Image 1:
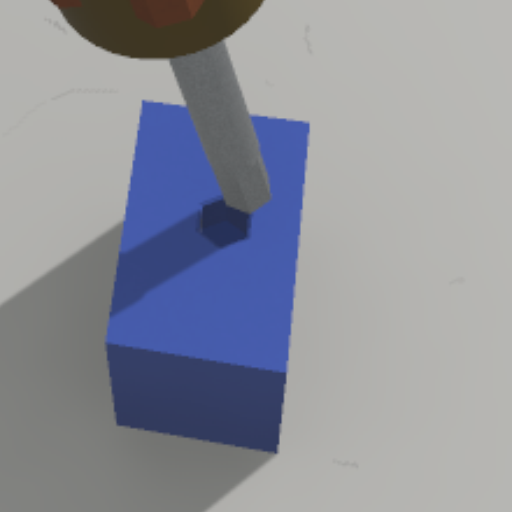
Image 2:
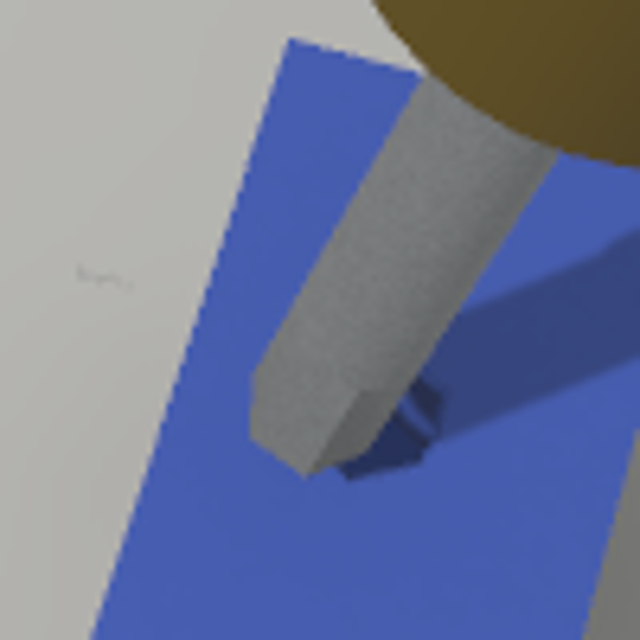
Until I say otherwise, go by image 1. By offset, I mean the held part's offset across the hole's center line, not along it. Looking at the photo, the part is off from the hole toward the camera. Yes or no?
No
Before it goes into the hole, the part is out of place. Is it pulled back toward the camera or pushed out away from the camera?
Pushed out
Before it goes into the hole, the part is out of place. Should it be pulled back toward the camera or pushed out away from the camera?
Pulled back
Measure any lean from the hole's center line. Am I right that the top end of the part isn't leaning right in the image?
Yes
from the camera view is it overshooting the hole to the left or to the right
to the right
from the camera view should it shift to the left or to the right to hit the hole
to the left
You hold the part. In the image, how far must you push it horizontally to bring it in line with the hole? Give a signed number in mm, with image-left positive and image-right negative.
+2.4 mm
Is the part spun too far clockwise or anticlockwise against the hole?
anticlockwise
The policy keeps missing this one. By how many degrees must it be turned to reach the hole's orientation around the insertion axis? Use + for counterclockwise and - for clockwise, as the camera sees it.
-12°
